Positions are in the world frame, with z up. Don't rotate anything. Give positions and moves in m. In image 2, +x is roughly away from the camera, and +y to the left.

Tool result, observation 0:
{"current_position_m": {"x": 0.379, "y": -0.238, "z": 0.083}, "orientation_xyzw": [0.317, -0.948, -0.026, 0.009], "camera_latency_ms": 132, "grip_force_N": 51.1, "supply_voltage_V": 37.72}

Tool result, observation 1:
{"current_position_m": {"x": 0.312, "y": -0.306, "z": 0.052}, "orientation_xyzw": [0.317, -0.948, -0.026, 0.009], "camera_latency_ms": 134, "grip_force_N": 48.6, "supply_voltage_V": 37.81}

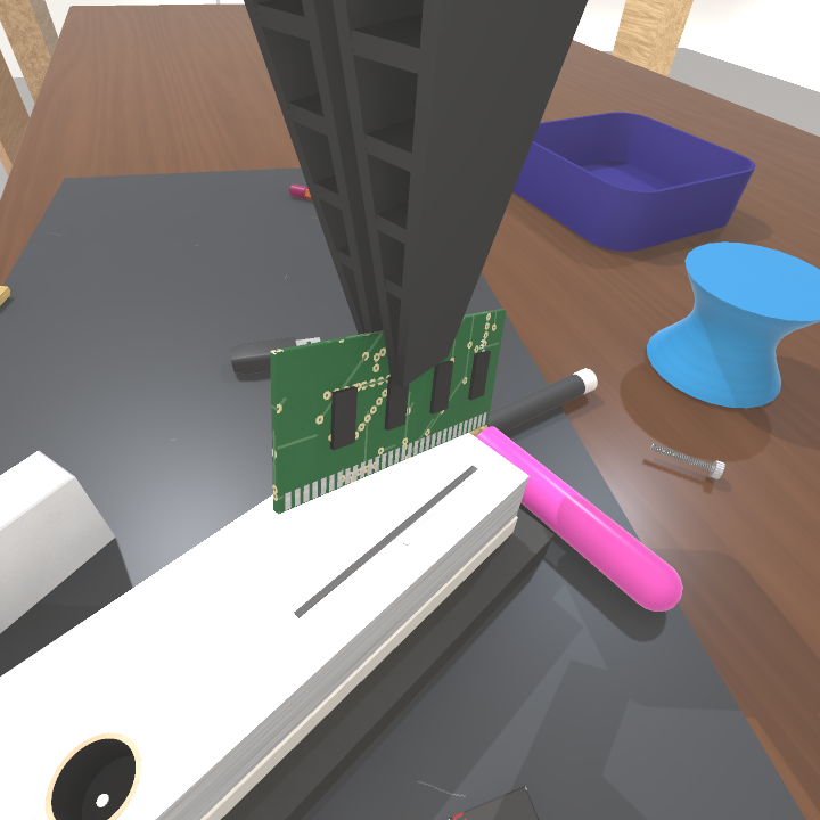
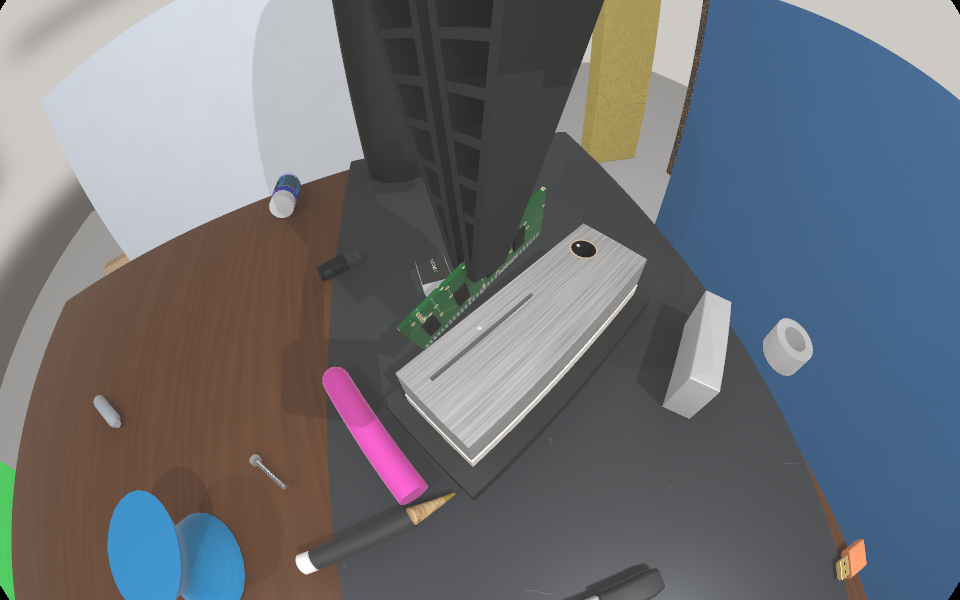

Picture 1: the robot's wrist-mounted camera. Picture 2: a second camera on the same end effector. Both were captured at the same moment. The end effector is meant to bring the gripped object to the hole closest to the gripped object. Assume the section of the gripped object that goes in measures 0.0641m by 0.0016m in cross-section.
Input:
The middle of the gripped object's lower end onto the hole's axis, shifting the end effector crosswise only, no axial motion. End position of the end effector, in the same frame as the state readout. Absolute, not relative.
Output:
{"x": 0.312, "y": -0.306, "z": 0.052}
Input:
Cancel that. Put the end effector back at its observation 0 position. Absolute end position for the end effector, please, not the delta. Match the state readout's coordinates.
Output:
{"x": 0.379, "y": -0.238, "z": 0.083}
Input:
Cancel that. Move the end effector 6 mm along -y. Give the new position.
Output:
{"x": 0.312, "y": -0.312, "z": 0.052}
